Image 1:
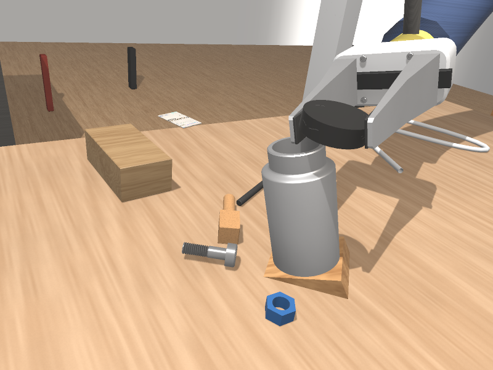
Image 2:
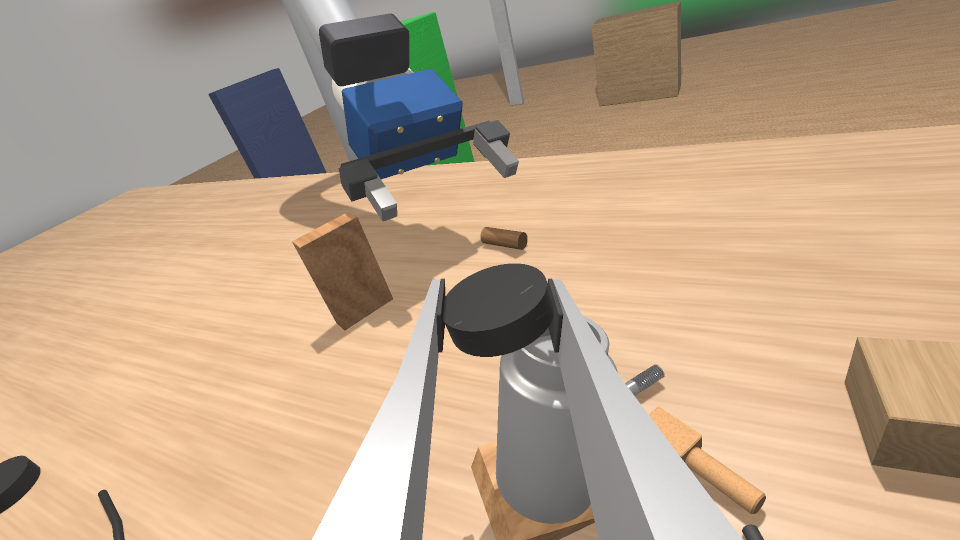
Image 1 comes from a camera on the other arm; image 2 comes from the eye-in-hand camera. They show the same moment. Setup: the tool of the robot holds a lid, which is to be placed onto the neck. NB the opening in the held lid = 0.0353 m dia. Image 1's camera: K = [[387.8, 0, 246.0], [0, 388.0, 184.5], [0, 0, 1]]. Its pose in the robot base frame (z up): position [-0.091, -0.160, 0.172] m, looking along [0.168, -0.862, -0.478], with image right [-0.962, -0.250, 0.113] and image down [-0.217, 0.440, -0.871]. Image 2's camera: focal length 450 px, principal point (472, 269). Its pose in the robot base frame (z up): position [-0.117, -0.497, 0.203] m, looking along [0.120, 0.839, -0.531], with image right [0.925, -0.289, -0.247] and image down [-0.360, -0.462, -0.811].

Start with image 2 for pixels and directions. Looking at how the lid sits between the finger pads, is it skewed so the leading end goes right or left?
Right

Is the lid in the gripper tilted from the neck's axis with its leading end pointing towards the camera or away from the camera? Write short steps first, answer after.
Leading end at (501, 319)
10 mm back along its center line: (493, 297)
If it were straight, that would be at (502, 296)
The difference has a component of 1.1 px towards the camera
At about 1.54 px/mm, that's 1.1 / 1.54 = 0.7 mm
Its back end leans asin(0.7 / 10) = 4° that way, so its leading end points away from the camera
Final answer: Away

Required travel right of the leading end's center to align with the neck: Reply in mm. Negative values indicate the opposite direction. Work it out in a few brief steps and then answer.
Leading end at (501, 319), neck at (561, 335)
Gap along the axis ≈ 8.1 mm
Pushed straight on, it lands at (501, 337)
Its miss has a component of 60.1 px left
Scale that way ≈ 2.72 px/mm
Offset = 60.1 / 2.72 = 22.1 mm
Final answer: 22.1

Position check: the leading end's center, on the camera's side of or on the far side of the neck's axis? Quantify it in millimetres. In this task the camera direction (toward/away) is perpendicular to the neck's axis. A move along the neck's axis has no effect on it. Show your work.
Image 2: leading end at (501, 319), neck at (561, 335)
Image 1: leading end at (332, 132), neck at (295, 144)
Let g be the gap along the axis, d the offset away from image 2's camera, and s the offset to the right in image 2
s ≈ -22.1 mm
In image 2 it looks 2.5 mm out along the axis: 0.81 g + 0.59 d + 0.05 s = 2.5
In image 1 it looks 4.6 mm out along the axis: 0.94 g - 0.27 d + 0.2 s = 4.6
Solving: g = 8.1 mm, d = -5.1 mm
Final answer: Camera's side, 5.1 mm
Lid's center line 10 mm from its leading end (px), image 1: (337, 116)
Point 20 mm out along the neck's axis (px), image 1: (292, 112)
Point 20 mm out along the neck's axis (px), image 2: (567, 289)
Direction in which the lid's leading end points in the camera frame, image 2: [0.32, 0.82, 0.48]
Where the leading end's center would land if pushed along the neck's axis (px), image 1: (333, 146)

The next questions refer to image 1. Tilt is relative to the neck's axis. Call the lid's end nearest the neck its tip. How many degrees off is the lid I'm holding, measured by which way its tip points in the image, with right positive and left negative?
-17°
